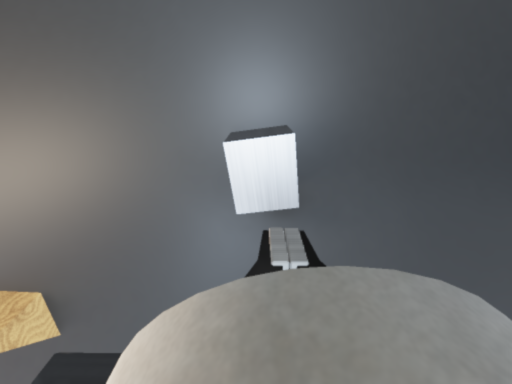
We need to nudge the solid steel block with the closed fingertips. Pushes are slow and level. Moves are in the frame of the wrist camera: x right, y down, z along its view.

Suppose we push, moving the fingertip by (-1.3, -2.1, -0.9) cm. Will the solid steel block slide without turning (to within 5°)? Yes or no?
No

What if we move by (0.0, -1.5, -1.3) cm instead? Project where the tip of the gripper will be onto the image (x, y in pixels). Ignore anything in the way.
(287, 206)

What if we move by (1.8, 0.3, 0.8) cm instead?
(320, 242)
